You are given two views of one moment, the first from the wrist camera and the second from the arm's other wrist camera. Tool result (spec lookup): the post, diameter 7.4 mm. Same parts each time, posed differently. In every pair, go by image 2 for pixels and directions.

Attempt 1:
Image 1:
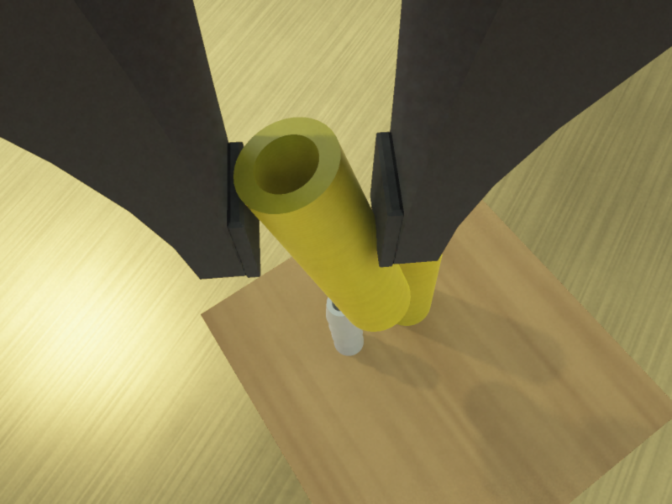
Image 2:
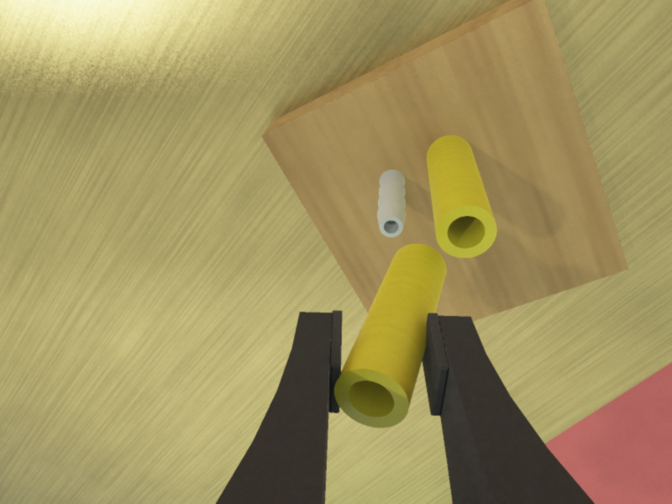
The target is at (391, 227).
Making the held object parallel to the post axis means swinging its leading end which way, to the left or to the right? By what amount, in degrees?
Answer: 12° left
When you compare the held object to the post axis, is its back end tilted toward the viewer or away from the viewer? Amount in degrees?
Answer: 2° toward
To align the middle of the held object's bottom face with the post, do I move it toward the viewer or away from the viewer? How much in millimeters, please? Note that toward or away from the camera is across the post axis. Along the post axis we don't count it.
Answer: 4.7 mm toward
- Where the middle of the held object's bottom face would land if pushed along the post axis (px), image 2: (417, 243)
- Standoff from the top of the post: 11.2 mm

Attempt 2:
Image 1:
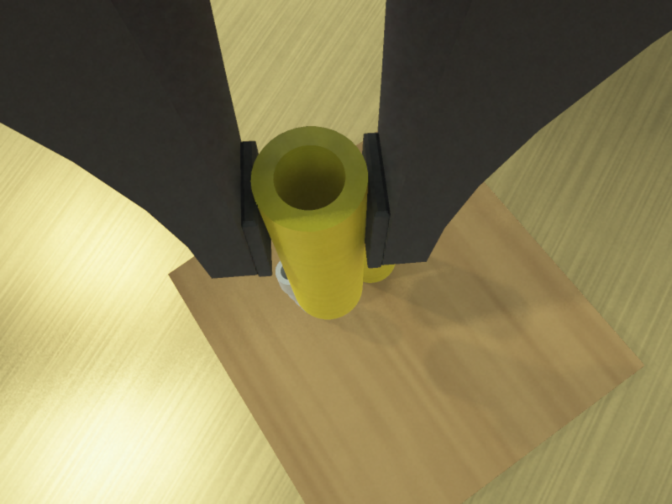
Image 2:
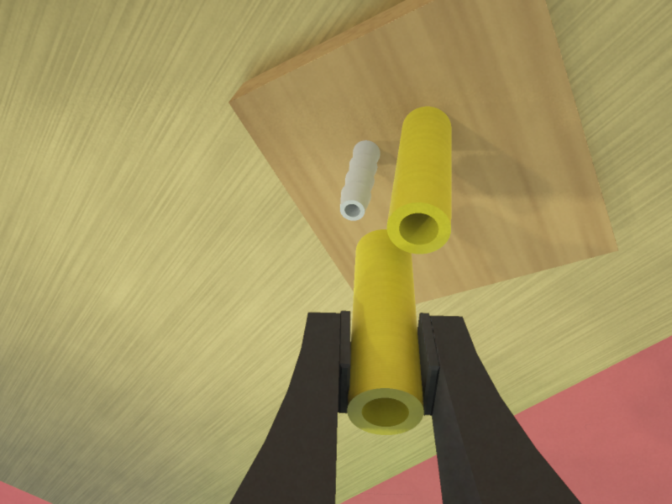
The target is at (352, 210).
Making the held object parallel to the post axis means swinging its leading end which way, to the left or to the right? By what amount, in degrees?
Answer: 6° right
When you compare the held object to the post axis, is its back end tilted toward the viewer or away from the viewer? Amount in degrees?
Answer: 2° toward
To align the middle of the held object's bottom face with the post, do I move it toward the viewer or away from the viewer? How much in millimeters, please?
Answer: 4.8 mm toward
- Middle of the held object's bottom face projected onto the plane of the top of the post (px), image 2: (386, 233)
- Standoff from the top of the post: 6.6 mm
